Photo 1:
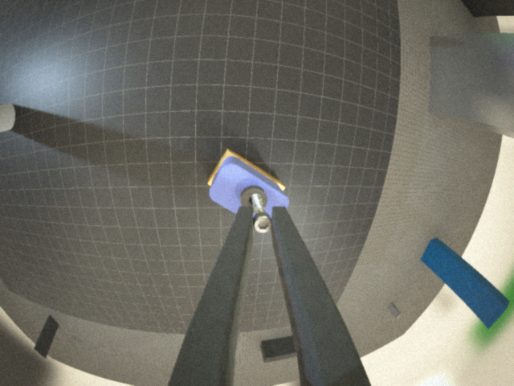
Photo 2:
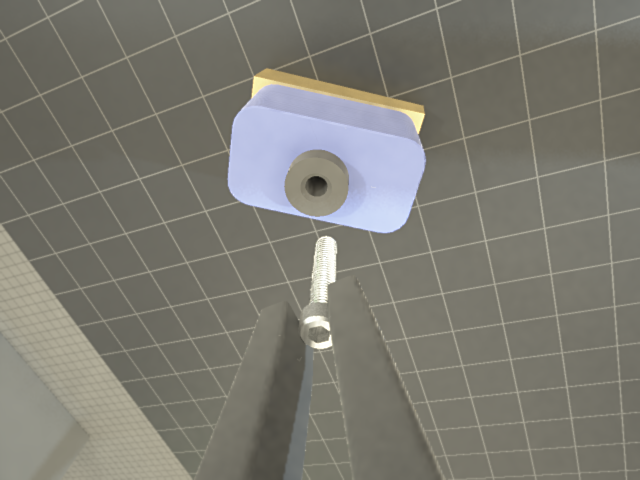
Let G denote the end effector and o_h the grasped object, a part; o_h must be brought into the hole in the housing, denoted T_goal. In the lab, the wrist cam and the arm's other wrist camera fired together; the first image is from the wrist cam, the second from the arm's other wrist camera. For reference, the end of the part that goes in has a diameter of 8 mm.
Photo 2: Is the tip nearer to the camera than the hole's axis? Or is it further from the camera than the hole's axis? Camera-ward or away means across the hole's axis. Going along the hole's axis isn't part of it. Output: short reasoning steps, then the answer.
Photo 2: tip at x=326, y=244, hole at x=316, y=188
Photo 1: tip at x=256, y=197, hole at x=254, y=201
Let g be the gap along the axis, d the offset away from photo 2's camera, and s the offset to the right in photo 2
s ≈ 7.9 mm
In photo 2 it looks 20.1 mm out along the axis: 0.42 g + 0.91 d - 0.05 s = 20.1
In photo 1 it looks -2.5 mm out along the axis: 0.4 g - 0.63 d - 0.66 s = -2.5
Solving: g = 24.5 mm, d = 11.2 mm
=> further

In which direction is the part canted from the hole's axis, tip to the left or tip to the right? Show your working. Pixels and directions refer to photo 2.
Tip at x=326, y=244
30 mm back along its center line: x=322, y=292
If it were straight, that would be at x=319, y=292
The difference has a component of 2.6 px to the right
At about 3.08 px/mm, that's 2.6 / 3.08 = 0.8 mm
Its tail end leans asin(0.8 / 30) = 2° that way, so its tip points to the left
=> left

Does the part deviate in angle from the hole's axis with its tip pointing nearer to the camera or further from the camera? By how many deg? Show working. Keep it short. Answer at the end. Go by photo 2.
Tip at x=326, y=244
30 mm back along its center line: x=322, y=292
If it were straight, that would be at x=319, y=292
The difference has a component of 0.5 px nearer to the camera
At about 2.44 px/mm, that's 0.5 / 2.44 = 0.2 mm
Its tail end leans asin(0.2 / 30) = 0° that way
=> 0 degrees

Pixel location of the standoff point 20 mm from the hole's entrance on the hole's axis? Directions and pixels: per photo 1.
x=256, y=209

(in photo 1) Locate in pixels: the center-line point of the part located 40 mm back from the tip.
x=261, y=218

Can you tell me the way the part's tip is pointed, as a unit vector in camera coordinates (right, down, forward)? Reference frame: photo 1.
[-0.09, -0.34, 0.94]

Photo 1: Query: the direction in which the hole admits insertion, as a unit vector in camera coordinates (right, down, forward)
[-0.12, -0.35, 0.93]

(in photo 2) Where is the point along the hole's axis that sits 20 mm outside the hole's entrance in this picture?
x=311, y=210

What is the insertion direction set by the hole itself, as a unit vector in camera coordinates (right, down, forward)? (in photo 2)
[0.08, -0.51, 0.86]

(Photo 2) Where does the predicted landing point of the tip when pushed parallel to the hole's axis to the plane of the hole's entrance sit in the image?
x=330, y=214

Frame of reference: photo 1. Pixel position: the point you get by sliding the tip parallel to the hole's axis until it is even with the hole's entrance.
x=253, y=188
